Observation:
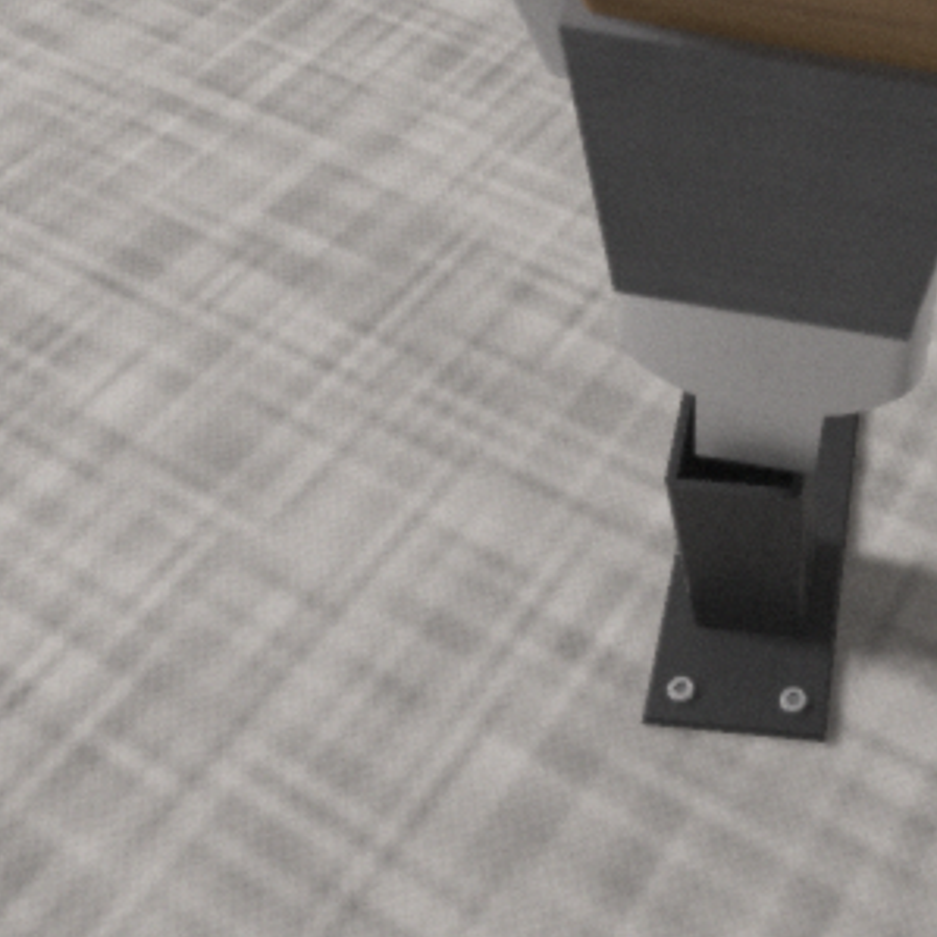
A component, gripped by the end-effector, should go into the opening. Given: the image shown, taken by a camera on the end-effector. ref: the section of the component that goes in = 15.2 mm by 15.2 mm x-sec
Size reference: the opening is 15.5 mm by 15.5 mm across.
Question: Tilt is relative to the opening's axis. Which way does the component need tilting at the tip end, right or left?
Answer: Right
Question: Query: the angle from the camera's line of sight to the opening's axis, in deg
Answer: 35
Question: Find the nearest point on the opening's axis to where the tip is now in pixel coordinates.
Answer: (738, 405)
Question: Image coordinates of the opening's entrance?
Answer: (741, 436)
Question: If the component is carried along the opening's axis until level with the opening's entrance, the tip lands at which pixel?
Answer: (766, 449)
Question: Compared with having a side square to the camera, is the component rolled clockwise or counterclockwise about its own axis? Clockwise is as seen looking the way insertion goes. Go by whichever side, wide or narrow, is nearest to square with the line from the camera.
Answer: Clockwise
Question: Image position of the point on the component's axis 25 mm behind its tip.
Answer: (776, 290)
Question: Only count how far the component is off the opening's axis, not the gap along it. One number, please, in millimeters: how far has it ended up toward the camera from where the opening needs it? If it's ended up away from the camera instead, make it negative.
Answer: +2.5 mm
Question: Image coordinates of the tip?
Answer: (764, 419)
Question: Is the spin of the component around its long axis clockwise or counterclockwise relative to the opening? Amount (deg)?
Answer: 2 degrees clockwise
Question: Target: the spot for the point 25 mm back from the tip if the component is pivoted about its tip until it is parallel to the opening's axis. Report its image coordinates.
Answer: (755, 291)
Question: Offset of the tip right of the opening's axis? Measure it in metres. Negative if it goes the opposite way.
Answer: 0.0032
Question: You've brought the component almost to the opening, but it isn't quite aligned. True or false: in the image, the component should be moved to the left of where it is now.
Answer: True
